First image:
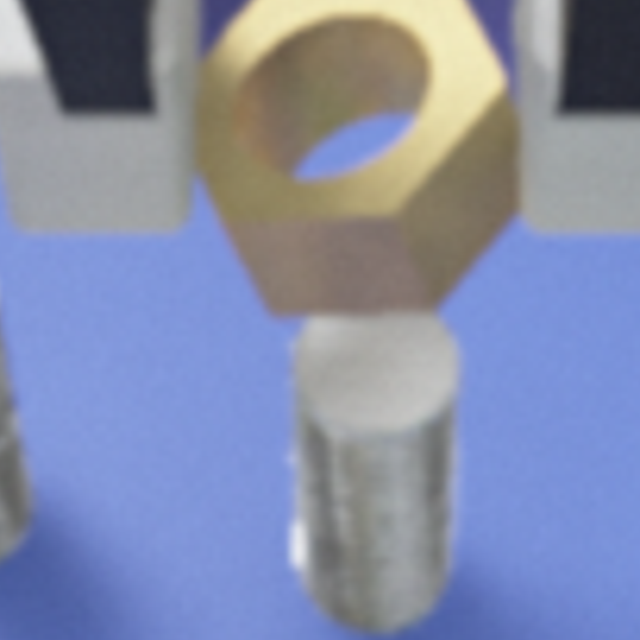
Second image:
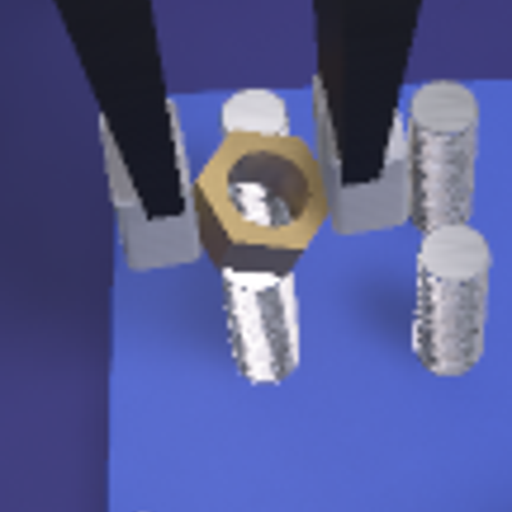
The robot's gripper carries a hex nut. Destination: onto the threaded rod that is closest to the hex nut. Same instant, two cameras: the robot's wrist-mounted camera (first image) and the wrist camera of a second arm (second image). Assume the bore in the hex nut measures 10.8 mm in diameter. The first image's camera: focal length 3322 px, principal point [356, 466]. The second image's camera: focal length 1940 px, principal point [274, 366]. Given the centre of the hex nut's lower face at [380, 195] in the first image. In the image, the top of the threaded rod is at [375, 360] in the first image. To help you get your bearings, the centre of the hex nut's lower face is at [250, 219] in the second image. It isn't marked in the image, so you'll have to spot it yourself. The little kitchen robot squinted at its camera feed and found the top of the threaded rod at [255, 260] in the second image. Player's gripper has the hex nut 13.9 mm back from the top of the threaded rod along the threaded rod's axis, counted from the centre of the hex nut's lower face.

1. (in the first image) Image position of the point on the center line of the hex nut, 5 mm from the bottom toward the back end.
[352, 136]
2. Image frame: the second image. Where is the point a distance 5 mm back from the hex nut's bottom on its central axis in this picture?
[260, 201]
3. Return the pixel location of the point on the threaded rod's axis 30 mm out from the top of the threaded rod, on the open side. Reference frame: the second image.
[241, 132]
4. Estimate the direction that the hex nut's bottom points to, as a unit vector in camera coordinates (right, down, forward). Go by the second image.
[-0.27, 0.38, 0.89]
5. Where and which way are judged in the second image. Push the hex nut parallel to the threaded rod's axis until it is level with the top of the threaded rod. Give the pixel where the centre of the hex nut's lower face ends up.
[257, 274]
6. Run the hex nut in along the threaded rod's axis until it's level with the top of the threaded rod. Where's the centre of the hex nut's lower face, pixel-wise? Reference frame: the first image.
[378, 324]
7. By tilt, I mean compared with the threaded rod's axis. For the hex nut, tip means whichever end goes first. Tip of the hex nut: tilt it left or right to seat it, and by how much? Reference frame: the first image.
Left by 17°
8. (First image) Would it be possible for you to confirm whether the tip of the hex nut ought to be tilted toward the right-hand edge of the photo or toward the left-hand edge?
It ought to be tilted toward the left-hand edge.
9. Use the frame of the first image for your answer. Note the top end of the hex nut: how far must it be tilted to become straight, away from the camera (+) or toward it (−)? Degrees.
-8°
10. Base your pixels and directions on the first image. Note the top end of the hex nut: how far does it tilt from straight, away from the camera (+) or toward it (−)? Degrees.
8°
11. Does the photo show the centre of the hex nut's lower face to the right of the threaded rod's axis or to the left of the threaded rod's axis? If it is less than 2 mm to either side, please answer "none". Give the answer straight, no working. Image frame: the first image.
none
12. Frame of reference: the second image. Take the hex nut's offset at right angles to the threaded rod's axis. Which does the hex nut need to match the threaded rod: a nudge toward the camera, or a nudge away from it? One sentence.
It needs a nudge away from the camera.
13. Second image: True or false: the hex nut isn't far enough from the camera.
True
